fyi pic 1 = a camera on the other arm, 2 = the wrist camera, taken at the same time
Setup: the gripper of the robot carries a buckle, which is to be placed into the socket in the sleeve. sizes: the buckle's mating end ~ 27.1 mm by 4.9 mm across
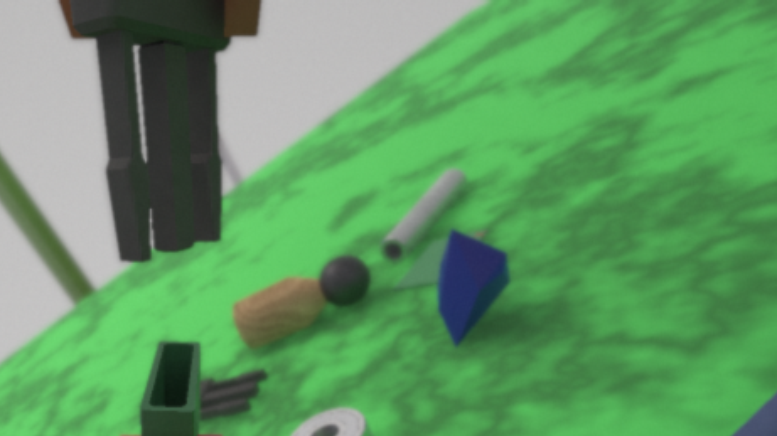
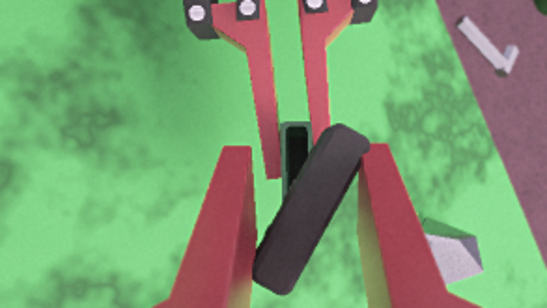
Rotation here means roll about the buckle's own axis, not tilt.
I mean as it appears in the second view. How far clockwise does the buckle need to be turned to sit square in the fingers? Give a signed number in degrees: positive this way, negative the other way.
-31
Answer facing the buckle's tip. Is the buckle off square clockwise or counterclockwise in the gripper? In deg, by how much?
counterclockwise, 31°
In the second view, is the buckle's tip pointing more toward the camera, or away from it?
away
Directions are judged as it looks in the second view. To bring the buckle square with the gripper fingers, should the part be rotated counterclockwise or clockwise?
counterclockwise
